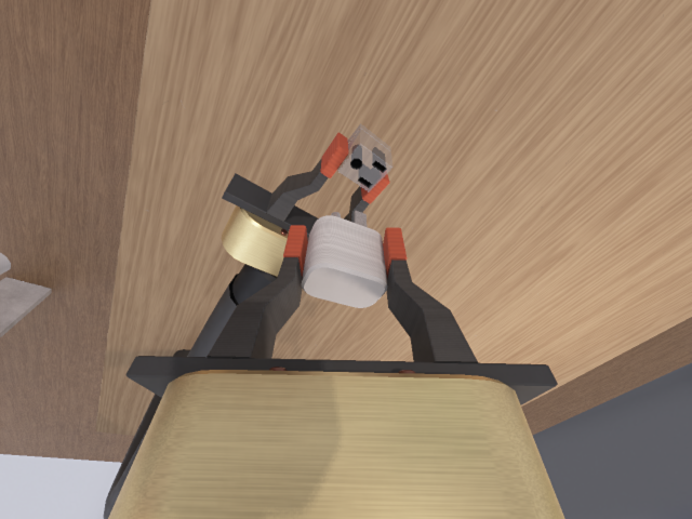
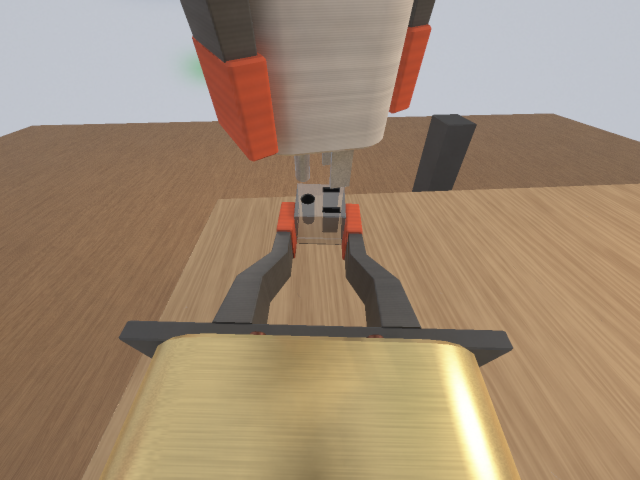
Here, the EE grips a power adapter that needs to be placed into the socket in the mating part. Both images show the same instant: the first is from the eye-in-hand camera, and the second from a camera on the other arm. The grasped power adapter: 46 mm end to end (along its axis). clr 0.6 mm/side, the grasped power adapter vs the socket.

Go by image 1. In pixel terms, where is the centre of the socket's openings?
(364, 169)
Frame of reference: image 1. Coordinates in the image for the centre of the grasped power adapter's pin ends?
(346, 218)
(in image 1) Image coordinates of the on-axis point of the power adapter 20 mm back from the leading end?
(345, 244)
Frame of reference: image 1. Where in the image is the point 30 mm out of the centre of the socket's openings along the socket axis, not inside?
(364, 204)
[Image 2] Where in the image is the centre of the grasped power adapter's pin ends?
(320, 176)
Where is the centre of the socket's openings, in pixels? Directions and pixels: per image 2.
(320, 199)
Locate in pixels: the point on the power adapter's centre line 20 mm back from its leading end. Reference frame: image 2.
(320, 117)
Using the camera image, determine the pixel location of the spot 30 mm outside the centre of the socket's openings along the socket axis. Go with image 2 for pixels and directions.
(322, 142)
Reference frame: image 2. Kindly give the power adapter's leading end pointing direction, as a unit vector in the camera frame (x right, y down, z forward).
[-0.01, 0.62, 0.79]
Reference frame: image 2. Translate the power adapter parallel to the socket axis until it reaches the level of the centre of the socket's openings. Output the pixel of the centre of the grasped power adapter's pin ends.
(318, 225)
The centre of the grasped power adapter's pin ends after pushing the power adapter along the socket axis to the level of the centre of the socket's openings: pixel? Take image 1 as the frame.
(348, 187)
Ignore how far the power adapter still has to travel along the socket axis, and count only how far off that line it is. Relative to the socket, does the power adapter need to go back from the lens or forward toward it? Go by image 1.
Forward toward the lens, 12.1 mm.
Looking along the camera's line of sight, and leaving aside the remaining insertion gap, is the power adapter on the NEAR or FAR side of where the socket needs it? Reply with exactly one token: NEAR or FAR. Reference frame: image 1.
FAR
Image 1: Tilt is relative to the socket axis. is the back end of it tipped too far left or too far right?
right
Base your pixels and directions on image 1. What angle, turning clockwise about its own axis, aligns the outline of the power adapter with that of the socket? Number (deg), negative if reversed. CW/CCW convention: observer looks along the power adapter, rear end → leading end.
12
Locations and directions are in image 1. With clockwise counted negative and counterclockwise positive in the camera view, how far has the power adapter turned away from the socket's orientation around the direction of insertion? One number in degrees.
+12°
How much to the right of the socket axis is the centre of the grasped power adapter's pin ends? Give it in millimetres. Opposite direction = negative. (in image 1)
-9.0
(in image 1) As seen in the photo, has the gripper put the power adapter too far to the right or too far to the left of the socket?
It has put it too far to the left.
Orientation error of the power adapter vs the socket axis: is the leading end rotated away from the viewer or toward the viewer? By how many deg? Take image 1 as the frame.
away, 4 deg
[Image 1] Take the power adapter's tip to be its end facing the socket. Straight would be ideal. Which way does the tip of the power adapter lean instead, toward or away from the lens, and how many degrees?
Away from the lens, 4°
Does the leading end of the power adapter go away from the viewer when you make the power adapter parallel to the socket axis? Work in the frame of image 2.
yes
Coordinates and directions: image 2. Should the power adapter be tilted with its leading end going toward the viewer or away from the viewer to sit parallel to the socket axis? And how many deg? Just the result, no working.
away, 4 deg
